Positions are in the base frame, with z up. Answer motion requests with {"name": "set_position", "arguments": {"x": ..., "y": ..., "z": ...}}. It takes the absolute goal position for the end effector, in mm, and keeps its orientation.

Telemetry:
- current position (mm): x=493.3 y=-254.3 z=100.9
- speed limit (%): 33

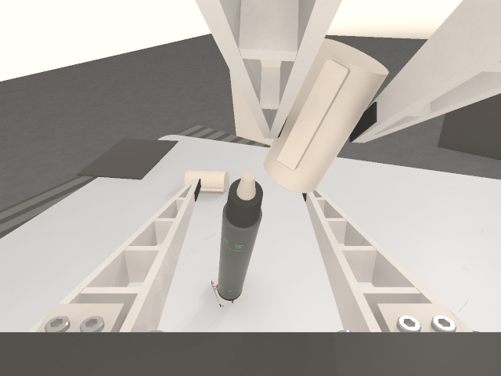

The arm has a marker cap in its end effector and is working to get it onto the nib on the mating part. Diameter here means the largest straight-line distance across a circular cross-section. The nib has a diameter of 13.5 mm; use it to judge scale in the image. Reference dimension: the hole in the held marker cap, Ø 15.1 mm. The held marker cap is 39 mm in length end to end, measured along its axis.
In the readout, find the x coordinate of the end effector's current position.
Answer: 493.3 mm
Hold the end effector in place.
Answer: {"name": "set_position", "arguments": {"x": 493.3, "y": -254.3, "z": 100.9}}
